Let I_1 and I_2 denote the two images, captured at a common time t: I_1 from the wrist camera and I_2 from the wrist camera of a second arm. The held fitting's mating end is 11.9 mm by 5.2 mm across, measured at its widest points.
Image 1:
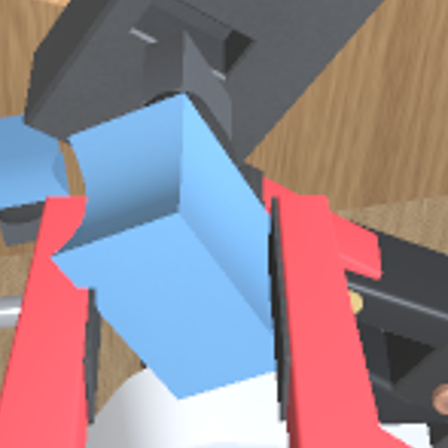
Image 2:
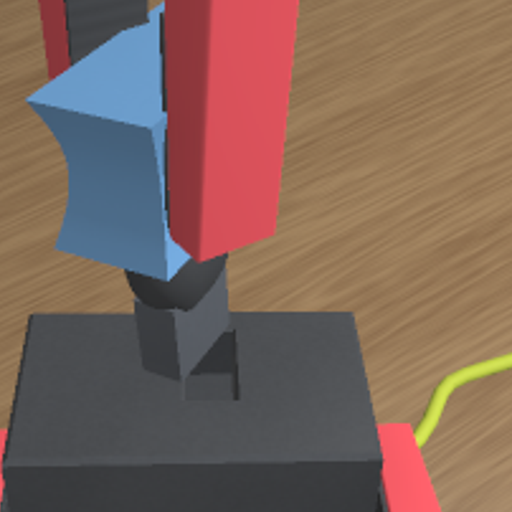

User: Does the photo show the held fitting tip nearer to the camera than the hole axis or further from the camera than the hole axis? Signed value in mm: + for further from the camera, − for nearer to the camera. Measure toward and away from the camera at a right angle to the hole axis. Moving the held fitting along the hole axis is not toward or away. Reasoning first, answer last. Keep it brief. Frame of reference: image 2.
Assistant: Image 2: leading end at (187, 348), hole at (209, 362)
Image 1: leading end at (189, 71), hole at (193, 36)
Let g be the gap along the axis, d the offset away from image 2's camera, and s the offset to the right in image 2
s ≈ -2.6 mm
In image 2 it looks 1.7 mm out along the axis: 0.76 g + 0.65 d + 0.01 s = 1.7
In image 1 it looks 4.1 mm out along the axis: 0.57 g - 0.45 d - 0.69 s = 4.1
Solving: g = 3.2 mm, d = -1.1 mm
=> -1.1
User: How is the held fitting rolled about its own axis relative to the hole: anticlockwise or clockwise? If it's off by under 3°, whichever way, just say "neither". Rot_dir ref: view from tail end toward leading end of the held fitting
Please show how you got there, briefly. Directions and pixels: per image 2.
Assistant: Across its leading end, its midline runs from (170, 342) to (205, 353)
Matched to the hole, that would run from (167, 349) to (208, 346)
So it's rolled about 30° clockwise
=> clockwise
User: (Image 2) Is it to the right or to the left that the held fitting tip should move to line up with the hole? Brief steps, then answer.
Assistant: Leading end at (187, 348), hole at (209, 362)
Gap along the axis ≈ 3.2 mm
Pushed straight in, it lands at (187, 368)
Its miss has a component of 21.3 px to the left
Scale that way ≈ 8.16 px/mm
Offset = 21.3 / 8.16 = 2.6 mm
=> right
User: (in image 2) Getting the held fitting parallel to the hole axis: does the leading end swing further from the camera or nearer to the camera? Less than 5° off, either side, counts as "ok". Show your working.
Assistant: Leading end at (187, 348)
30 mm back along its center line: (164, 120)
If it were straight, that would be at (183, 119)
The difference has a component of 0.5 px nearer to the camera
At about 4.68 px/mm, that's 0.5 / 4.68 = 0.1 mm
Its tail end leans asin(0.1 / 30) = 0° that way
=> ok
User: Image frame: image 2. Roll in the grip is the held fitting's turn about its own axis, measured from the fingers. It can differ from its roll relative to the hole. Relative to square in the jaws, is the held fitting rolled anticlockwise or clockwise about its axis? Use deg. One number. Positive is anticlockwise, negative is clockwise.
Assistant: 28
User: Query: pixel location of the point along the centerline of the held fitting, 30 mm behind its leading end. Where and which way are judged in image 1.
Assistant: (180, 261)
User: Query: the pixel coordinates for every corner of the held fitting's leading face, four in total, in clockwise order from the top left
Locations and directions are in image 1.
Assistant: (147, 44), (185, 29), (229, 96), (193, 109)
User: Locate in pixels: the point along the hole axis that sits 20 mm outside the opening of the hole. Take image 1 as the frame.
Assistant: (194, 143)
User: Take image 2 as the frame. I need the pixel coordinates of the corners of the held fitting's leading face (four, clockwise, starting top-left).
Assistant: (192, 316), (227, 326), (181, 382), (145, 370)
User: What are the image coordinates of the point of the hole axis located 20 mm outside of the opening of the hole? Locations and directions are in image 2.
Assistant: (209, 225)
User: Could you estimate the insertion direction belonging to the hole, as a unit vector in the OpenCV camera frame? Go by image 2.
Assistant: [-0.04, 0.76, 0.65]
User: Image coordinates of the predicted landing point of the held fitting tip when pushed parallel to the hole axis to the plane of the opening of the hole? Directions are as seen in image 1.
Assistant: (189, 55)
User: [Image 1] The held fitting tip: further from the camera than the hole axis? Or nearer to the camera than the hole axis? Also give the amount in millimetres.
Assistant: further, 2.8 mm
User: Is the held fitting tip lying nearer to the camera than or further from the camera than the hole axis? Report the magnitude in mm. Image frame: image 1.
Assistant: further, 2.8 mm
